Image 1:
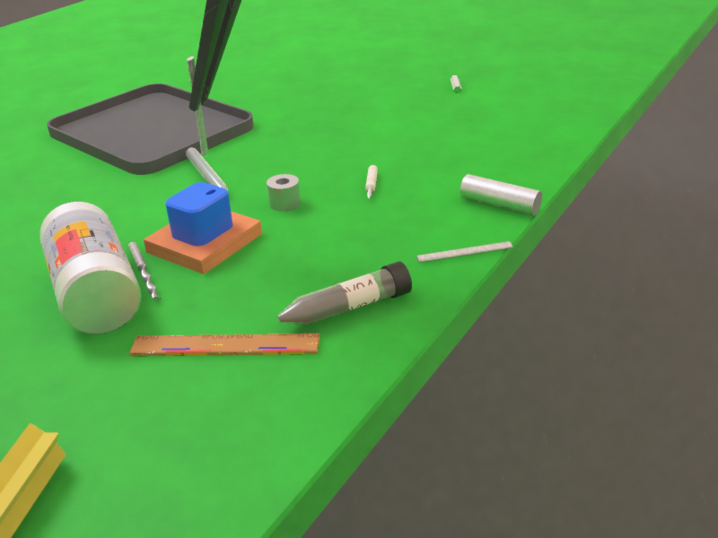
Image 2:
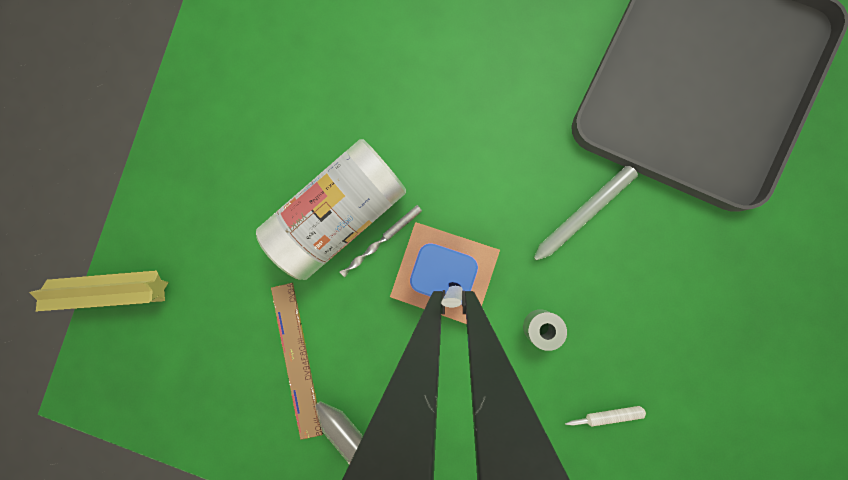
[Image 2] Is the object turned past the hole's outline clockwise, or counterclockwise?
counterclockwise

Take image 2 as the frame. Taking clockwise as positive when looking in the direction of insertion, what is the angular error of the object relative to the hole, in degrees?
-19°

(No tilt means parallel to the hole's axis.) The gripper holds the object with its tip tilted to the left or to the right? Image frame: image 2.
The tip is tilted to the right.

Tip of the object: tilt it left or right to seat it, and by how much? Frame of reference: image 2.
Left by 2°
